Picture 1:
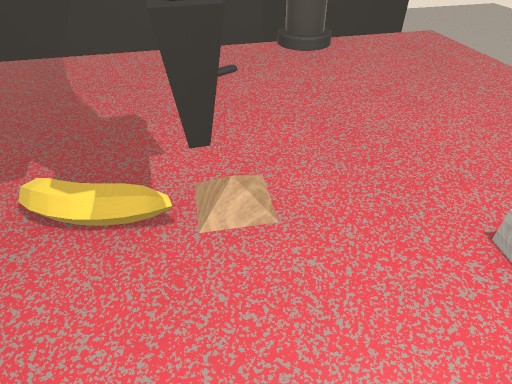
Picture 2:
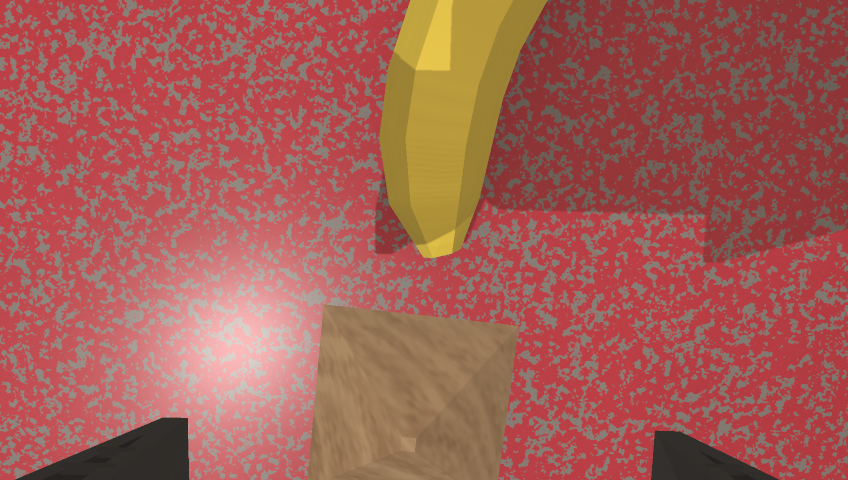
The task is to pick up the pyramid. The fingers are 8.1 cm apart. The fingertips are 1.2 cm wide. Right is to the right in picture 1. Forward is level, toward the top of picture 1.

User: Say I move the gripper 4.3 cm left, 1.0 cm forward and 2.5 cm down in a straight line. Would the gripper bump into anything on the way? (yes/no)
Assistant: no
